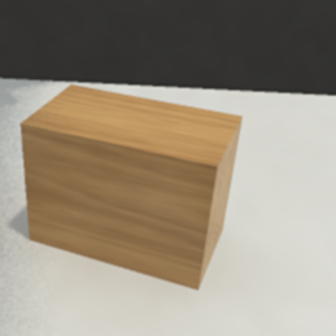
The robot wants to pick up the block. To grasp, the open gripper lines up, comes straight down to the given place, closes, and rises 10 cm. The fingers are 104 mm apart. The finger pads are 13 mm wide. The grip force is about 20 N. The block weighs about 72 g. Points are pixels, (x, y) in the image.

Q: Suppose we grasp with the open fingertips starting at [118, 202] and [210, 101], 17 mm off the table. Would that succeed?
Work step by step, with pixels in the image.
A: Way in: a finger hits the block at [103, 122].
Answer: No
